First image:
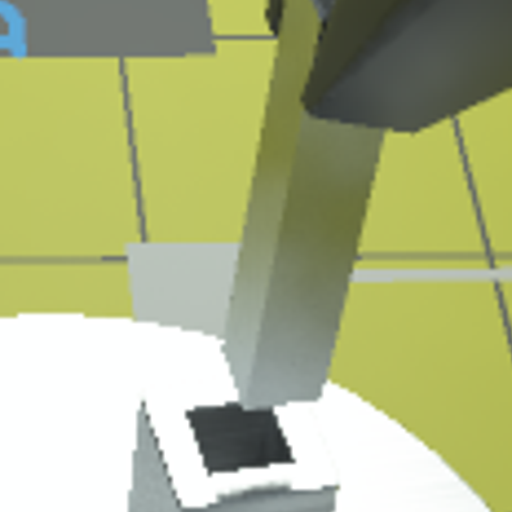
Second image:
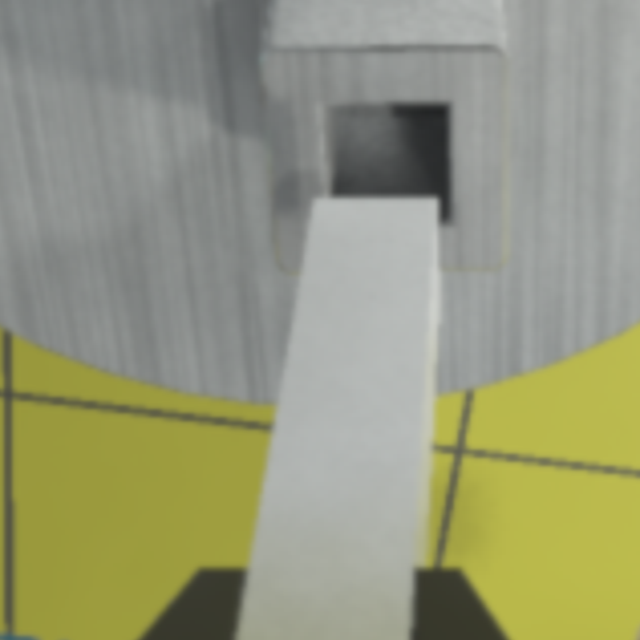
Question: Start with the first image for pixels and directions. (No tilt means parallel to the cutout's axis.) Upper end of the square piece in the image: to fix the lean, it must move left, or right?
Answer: left
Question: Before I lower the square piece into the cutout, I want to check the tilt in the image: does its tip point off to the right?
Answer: No
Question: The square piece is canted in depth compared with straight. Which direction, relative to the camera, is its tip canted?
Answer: Away from the camera
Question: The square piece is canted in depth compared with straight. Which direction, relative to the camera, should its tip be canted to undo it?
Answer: Toward the camera
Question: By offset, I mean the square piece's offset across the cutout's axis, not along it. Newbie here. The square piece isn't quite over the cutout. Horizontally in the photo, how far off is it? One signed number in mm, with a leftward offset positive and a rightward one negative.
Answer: -2.7 mm
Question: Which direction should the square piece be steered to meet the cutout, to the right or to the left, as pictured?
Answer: It should be steered to the left.
